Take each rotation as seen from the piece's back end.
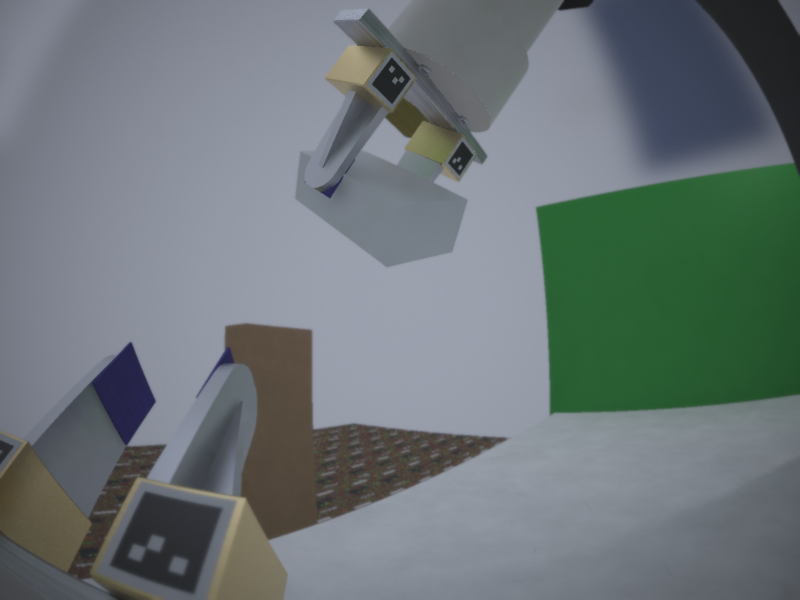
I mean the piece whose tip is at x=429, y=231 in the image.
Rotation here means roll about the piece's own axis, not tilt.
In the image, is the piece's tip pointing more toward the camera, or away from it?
toward
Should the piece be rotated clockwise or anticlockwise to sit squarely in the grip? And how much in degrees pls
anticlockwise, 30°
